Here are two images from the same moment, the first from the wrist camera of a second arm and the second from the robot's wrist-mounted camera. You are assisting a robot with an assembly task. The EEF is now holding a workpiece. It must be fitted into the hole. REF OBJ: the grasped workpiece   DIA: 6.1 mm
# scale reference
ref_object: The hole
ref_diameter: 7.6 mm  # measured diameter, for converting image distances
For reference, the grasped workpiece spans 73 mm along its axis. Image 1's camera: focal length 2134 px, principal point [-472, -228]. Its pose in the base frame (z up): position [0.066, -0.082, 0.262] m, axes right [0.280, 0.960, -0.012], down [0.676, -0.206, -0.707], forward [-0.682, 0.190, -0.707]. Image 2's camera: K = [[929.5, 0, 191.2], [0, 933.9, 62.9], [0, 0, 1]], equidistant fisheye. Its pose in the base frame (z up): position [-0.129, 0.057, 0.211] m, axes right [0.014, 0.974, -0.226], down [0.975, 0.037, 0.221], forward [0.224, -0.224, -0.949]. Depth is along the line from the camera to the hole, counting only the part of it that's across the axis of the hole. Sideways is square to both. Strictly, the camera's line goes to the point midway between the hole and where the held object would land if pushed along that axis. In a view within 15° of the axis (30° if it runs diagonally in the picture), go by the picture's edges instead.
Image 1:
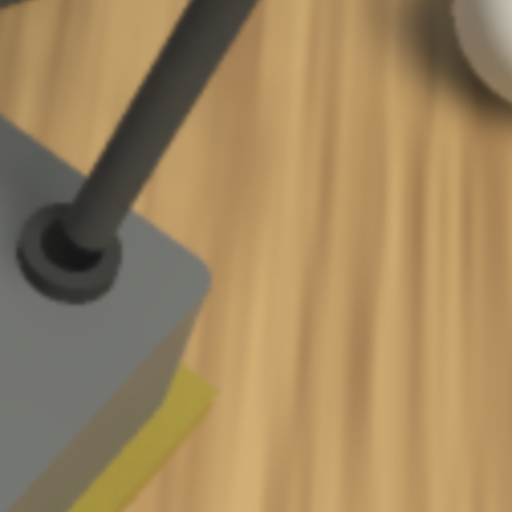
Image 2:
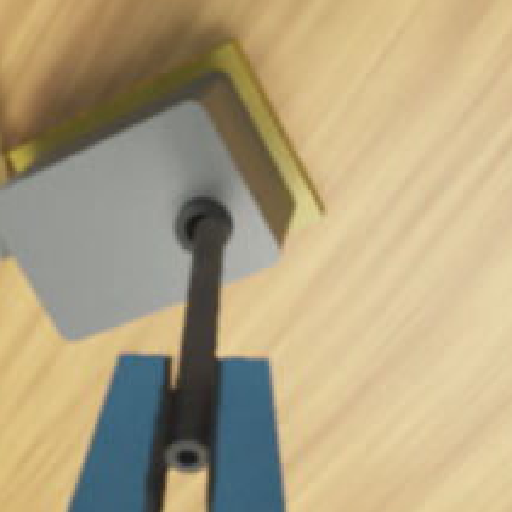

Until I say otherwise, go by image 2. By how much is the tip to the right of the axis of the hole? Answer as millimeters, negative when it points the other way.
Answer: 2
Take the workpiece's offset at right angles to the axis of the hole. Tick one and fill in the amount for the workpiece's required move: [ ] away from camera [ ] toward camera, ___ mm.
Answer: Away from camera, 2 mm
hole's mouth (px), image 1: [71, 245]
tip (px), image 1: [87, 228]
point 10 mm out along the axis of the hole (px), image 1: [85, 198]
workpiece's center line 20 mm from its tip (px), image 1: [146, 129]
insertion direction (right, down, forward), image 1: [0.01, 0.71, 0.71]
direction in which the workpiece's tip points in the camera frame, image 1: [-0.16, 0.71, 0.69]
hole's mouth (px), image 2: [201, 230]
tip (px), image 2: [210, 231]
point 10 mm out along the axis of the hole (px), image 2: [190, 250]
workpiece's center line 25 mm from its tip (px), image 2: [204, 289]
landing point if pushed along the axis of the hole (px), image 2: [212, 228]
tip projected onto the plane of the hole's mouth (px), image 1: [85, 235]
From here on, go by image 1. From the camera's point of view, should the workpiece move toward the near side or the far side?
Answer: Toward the near side.
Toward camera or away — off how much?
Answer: 2 mm away from the camera.
